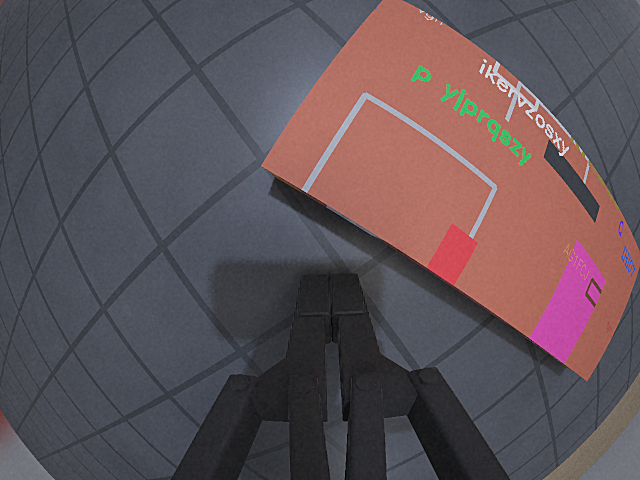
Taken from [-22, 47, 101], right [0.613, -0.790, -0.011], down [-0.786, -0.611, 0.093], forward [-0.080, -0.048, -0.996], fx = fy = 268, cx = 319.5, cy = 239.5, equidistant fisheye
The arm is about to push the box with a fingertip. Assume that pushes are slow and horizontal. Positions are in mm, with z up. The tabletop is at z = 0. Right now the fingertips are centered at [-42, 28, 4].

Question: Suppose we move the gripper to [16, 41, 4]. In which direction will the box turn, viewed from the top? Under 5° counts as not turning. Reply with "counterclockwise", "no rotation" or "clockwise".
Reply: clockwise

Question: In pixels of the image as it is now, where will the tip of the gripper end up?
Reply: [396, 147]

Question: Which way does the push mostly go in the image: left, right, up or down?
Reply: up

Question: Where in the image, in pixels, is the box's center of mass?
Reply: [535, 224]

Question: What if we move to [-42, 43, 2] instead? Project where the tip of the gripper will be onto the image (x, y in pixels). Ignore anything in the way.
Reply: [298, 264]

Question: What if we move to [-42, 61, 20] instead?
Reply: [248, 239]
